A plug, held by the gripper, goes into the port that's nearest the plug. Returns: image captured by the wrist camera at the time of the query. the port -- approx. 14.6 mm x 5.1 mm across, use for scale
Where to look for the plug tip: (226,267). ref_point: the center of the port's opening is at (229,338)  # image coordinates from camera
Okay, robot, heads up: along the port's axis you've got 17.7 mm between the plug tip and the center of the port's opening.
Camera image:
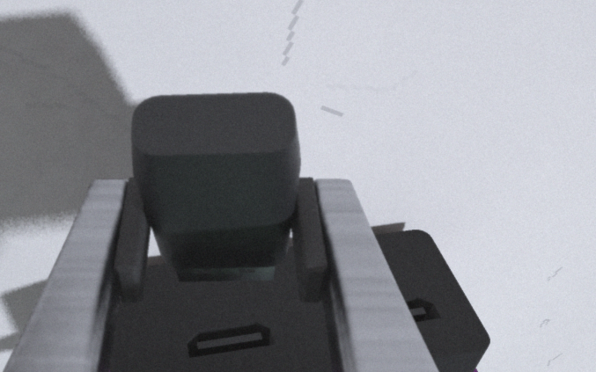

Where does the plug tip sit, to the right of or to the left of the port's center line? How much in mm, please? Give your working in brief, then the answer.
Leading end at (226,267), port at (229,338)
Gap along the axis ≈ 17.7 mm
Pushed straight in, it lands at (225,332)
Its miss has a component of 4.0 px left
Scale that way ≈ 5.82 px/mm
Offset = 4.0 / 5.82 = 0.7 mm
=> 0.7 mm left
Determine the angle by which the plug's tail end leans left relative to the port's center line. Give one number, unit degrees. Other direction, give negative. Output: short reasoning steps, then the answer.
Leading end at (226,267)
30 mm back along its center line: (216,162)
If it were straight, that would be at (227,100)
The difference has a component of 9.0 px left
At about 9.13 px/mm, that's 9.0 / 9.13 = 1.0 mm
Its tail end leans asin(1.0 / 30) = 2° that way, so its leading end points right
=> 2
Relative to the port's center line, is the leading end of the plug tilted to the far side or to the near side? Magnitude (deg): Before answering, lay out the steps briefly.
Leading end at (226,267)
30 mm back along its center line: (216,162)
If it were straight, that would be at (227,100)
The difference has a component of 51.0 px to the near side
At about 5.58 px/mm, that's 51.0 / 5.58 = 9.1 mm
Its tail end leans asin(9.1 / 30) = 18° that way, so its leading end points to the far side
=> 18° to the far side
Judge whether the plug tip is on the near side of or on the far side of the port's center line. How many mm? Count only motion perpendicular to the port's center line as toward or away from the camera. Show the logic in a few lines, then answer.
Leading end at (226,267), port at (229,338)
Gap along the axis ≈ 17.7 mm
Pushed straight in, it lands at (225,332)
Its miss has a component of 5.5 px to the far side
Scale that way ≈ 4.99 px/mm
Offset = 5.5 / 4.99 = 1.1 mm
=> 1.1 mm to the far side
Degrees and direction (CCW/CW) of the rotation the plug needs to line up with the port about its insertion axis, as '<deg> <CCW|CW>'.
10 CCW
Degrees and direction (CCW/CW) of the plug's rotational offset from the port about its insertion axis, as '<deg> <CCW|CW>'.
10 CW
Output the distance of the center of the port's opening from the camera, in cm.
10.2 cm
